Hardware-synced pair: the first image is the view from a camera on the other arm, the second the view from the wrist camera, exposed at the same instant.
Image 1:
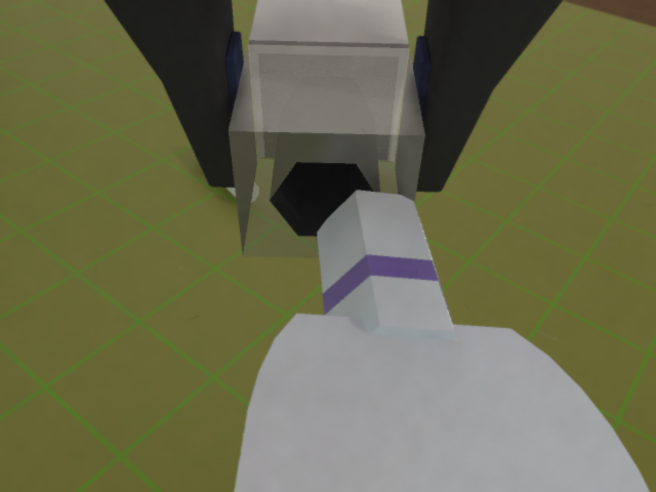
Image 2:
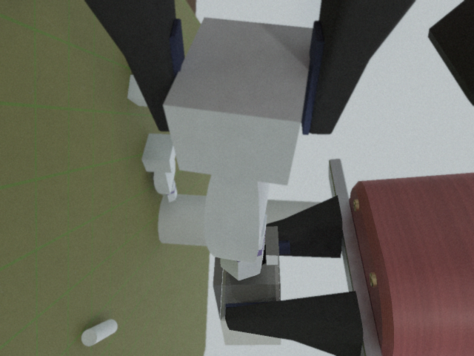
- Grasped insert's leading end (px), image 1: (370, 223)
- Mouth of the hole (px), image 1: (325, 201)
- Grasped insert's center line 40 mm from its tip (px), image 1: (420, 471)
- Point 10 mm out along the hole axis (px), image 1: (324, 248)
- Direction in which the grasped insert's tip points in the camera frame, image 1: [-0.07, -0.65, 0.76]
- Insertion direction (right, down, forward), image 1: [0.01, -0.71, 0.71]
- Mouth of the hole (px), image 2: (246, 254)
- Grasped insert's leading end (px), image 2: (242, 264)
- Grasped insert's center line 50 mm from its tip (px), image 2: (243, 175)
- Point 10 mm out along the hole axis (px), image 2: (245, 238)
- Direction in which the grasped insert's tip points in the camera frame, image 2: [0.00, 0.66, 0.75]
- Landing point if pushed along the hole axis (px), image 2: (242, 269)
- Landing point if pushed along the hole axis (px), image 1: (369, 210)
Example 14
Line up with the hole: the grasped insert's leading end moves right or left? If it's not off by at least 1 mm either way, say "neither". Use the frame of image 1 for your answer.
Left
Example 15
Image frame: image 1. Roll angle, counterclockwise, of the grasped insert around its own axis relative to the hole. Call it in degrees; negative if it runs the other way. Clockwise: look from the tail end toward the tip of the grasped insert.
-9
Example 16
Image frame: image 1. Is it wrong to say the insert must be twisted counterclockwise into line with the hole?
No
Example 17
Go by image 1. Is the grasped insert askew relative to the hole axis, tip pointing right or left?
Left
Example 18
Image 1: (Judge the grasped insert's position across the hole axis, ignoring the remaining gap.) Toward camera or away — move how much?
1.9 mm toward the camera.
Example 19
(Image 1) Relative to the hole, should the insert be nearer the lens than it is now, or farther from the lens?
Nearer
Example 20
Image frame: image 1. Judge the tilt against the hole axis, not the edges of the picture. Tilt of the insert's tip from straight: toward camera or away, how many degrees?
Away, 4°
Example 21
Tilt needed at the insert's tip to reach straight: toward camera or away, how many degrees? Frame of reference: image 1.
Toward, 4°
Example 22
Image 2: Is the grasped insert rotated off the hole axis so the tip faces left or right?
Left
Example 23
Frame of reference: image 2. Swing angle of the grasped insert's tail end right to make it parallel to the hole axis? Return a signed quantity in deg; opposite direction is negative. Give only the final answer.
-4
